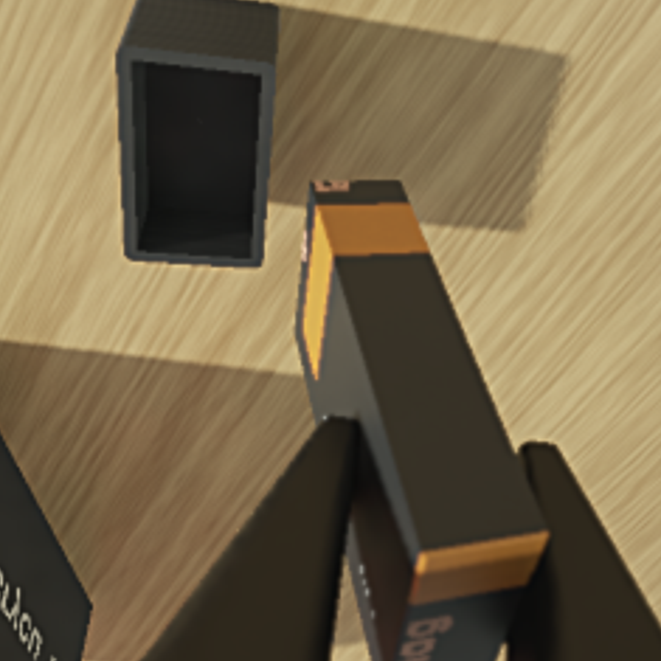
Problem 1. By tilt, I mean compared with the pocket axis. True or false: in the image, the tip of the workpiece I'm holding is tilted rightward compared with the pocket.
False
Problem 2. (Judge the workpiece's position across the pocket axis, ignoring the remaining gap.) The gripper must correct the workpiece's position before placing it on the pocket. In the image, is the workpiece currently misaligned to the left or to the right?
To the right
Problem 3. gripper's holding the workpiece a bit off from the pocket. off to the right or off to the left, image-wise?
to the right
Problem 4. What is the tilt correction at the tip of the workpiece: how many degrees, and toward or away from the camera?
2° away from the camera
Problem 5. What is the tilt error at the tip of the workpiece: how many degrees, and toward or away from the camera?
2° toward the camera
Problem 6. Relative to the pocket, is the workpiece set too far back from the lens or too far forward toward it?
Too far back from the lens, 5 mm.
